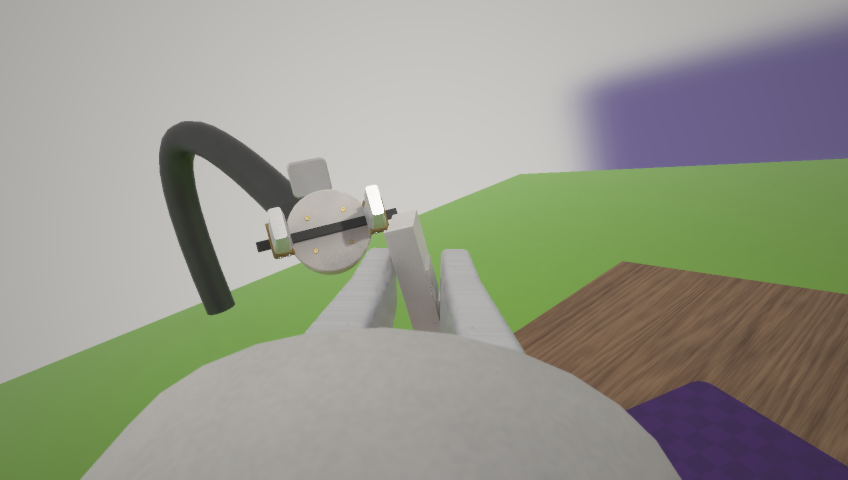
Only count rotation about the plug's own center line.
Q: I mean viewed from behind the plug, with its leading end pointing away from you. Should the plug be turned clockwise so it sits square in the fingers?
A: Yes

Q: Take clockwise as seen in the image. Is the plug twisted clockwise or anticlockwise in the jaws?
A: Anticlockwise

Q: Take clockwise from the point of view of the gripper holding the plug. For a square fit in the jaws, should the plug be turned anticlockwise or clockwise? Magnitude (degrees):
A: Clockwise, 15°
